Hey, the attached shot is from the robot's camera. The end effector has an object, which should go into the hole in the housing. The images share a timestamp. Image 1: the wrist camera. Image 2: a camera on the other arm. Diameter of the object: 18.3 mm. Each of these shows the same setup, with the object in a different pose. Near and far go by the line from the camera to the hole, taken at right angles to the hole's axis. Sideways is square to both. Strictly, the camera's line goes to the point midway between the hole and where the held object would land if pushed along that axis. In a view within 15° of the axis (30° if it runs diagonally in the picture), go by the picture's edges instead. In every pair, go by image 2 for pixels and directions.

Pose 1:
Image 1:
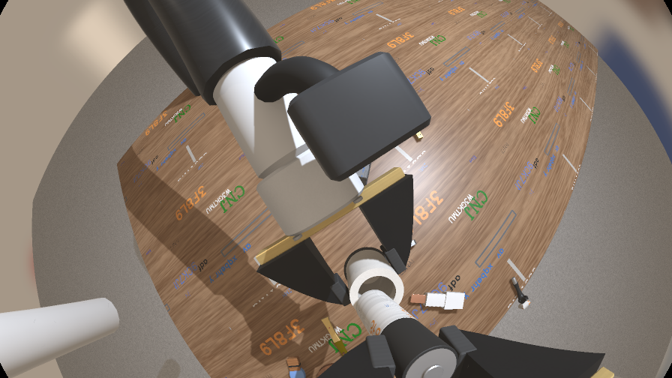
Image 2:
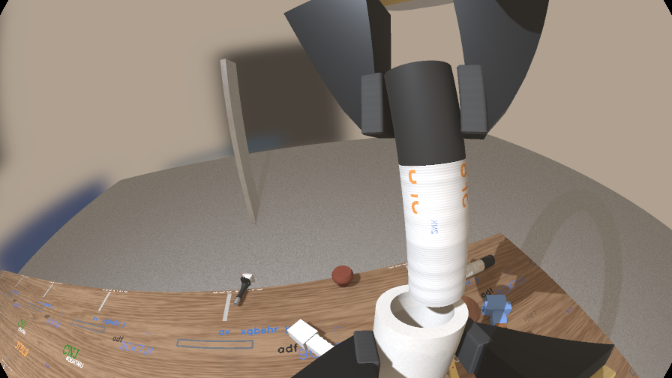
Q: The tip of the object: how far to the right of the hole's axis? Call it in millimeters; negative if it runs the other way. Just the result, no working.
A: +3

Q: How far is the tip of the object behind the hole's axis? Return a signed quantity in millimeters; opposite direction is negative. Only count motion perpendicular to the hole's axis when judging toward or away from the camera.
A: +5

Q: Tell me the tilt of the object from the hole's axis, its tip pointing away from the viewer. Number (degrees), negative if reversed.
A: +7

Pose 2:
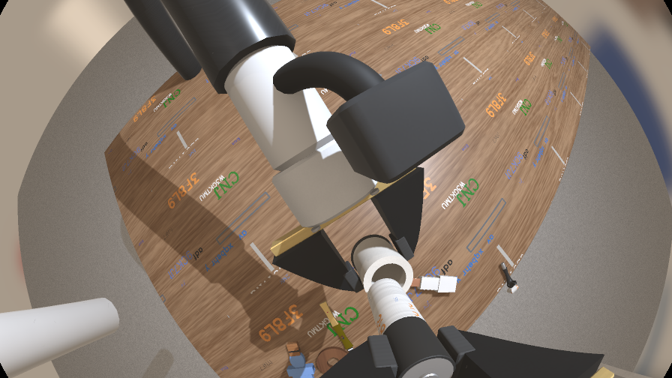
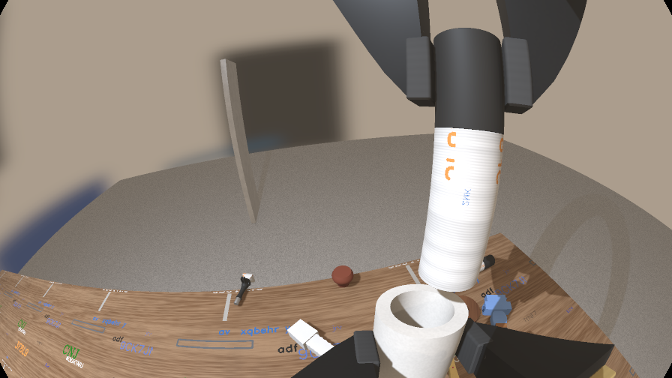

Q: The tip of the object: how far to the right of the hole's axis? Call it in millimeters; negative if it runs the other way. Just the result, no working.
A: +6

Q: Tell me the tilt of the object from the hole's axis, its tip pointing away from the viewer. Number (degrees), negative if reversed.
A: +5

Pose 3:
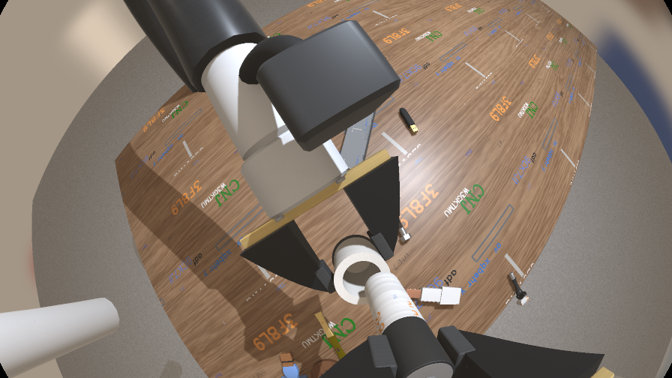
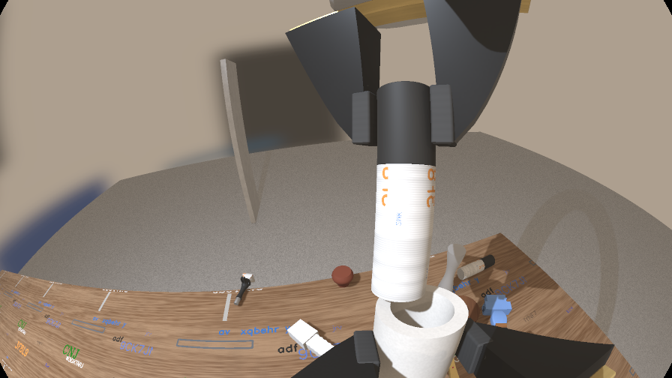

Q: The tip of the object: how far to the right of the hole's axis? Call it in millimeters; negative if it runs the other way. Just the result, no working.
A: -9

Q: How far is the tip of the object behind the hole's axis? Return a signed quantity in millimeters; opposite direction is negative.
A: +6

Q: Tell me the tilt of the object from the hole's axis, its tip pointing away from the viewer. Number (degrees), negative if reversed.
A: -5

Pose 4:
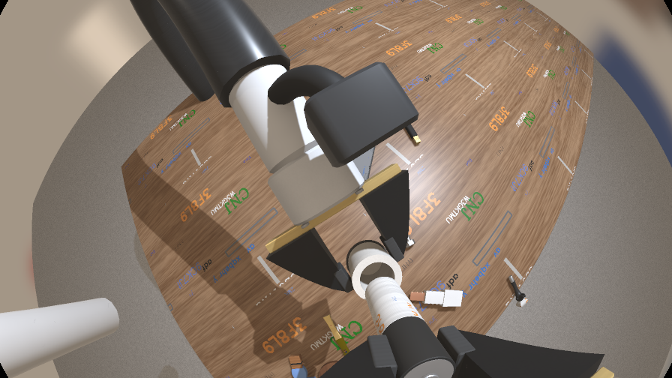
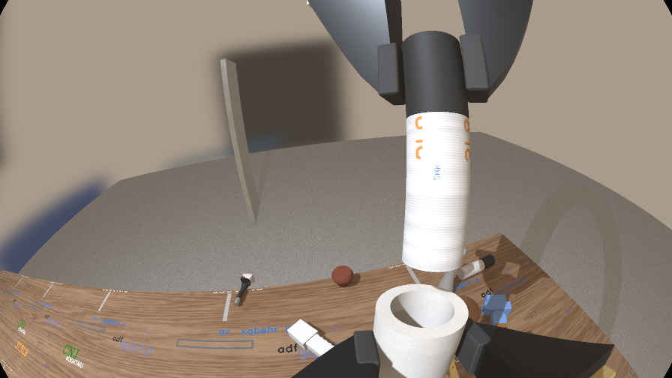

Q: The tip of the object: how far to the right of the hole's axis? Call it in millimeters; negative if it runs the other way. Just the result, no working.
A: 0

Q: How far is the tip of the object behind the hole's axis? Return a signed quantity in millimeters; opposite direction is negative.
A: +2

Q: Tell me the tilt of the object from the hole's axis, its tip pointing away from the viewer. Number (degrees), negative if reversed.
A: -3
